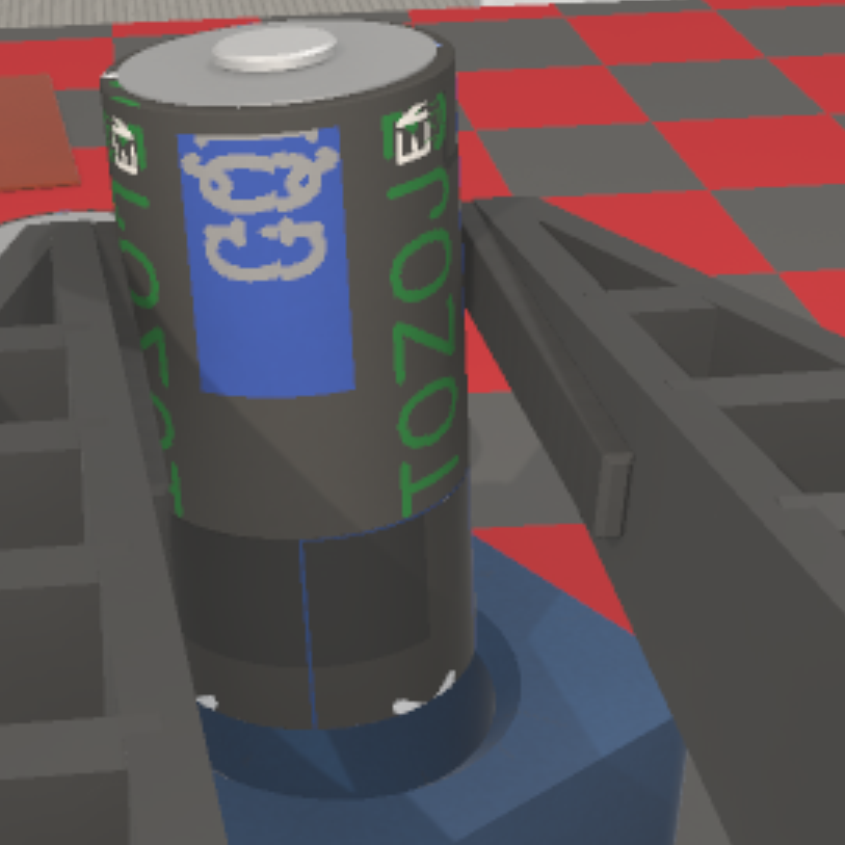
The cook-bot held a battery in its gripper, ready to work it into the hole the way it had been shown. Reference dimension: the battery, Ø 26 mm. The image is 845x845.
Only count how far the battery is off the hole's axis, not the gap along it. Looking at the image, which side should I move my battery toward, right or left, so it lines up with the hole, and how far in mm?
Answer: Right, 0.7 mm

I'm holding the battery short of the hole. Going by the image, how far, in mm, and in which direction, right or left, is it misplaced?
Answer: 0.7 mm, left

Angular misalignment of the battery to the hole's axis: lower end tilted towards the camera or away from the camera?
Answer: Towards

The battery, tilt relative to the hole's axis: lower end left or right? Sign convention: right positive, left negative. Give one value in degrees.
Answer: 4
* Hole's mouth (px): (327, 668)
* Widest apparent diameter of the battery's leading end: 311 px
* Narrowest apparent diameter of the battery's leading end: 171 px
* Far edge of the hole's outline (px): (328, 573)
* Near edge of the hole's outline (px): (325, 781)
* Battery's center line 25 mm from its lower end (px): (298, 369)
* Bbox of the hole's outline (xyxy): [160, 573, 495, 781]
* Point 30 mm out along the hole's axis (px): (332, 354)
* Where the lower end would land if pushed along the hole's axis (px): (318, 669)
